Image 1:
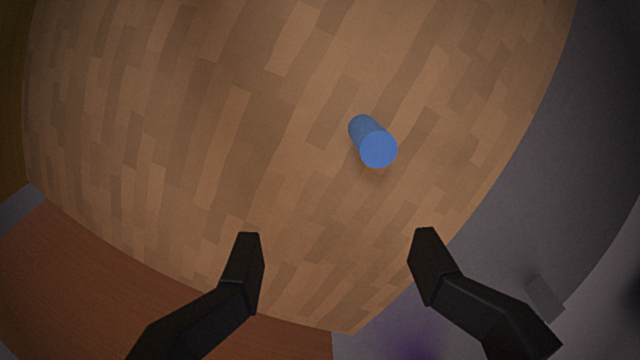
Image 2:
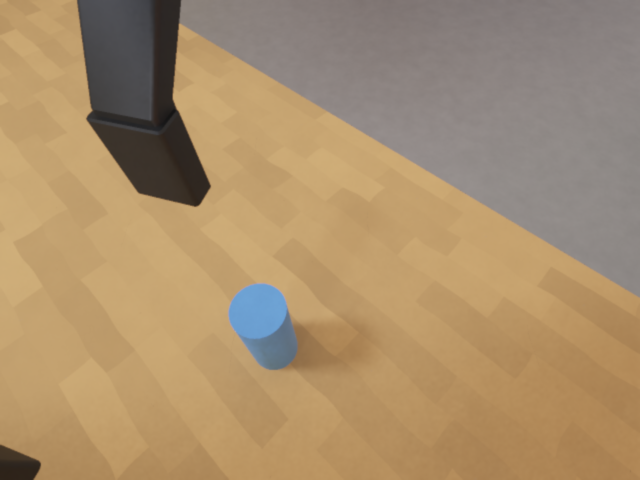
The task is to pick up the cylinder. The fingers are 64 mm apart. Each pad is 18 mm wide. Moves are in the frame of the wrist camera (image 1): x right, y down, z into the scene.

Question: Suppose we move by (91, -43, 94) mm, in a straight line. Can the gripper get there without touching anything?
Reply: Yes.

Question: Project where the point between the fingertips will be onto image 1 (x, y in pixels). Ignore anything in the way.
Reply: (435, 163)

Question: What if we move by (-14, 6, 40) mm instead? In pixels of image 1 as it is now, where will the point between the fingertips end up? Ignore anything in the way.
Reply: (309, 239)

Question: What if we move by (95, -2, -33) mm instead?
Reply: (560, 243)
